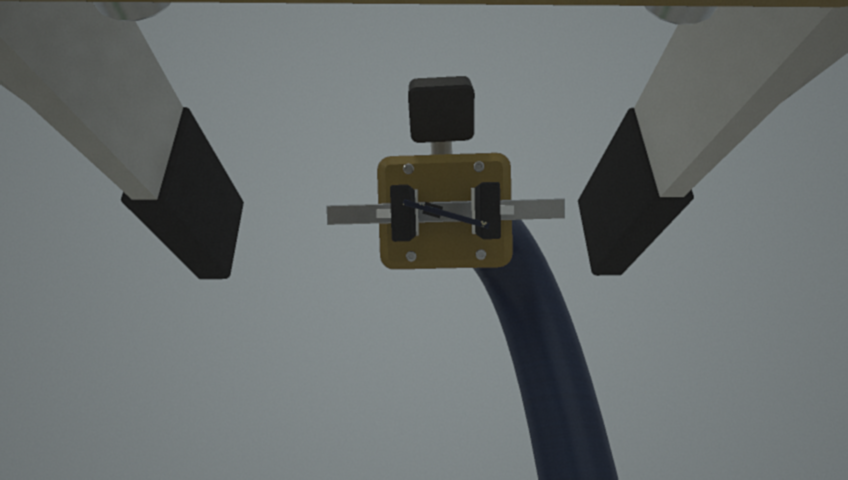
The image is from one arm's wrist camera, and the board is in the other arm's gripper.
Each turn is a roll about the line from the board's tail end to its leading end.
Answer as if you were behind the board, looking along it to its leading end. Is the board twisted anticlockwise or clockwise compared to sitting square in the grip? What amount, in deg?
17 deg anticlockwise

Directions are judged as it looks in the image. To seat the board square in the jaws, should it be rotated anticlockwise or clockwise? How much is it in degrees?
17 deg anticlockwise
